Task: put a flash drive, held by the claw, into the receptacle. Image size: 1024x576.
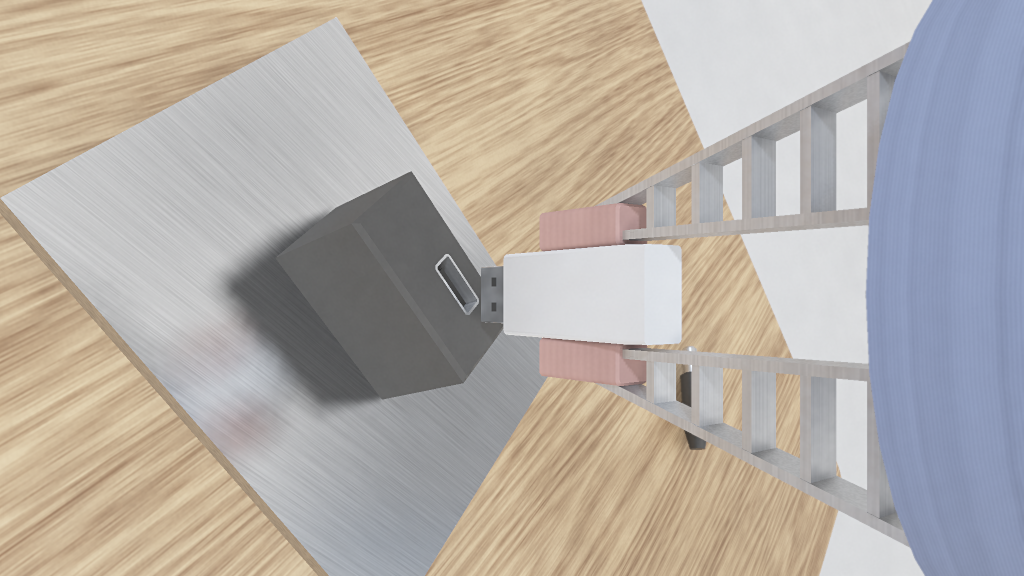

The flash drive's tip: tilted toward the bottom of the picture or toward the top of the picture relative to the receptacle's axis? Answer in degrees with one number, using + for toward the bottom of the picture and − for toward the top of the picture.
-8
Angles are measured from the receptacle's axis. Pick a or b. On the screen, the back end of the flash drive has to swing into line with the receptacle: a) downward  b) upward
b
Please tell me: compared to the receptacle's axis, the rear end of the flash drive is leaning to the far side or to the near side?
near side
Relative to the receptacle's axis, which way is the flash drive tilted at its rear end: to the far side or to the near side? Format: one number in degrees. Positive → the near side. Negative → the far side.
19
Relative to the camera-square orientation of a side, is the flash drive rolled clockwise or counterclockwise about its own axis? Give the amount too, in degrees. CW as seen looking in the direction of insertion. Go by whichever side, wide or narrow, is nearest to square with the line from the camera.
0°
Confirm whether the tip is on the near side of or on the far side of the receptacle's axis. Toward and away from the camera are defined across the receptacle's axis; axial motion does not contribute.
far side
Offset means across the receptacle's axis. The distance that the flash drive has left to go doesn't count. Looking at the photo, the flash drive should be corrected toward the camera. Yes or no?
Yes
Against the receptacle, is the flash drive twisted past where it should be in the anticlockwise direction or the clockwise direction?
clockwise
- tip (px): [489, 294]
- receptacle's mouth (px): [457, 284]
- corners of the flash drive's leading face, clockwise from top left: [480, 266], [497, 267], [497, 321], [480, 322]
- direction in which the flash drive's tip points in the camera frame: [-0.53, 0.00, 0.85]
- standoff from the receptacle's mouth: 3.5 mm
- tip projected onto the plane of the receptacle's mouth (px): [477, 297]
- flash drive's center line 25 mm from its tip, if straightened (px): [580, 267]
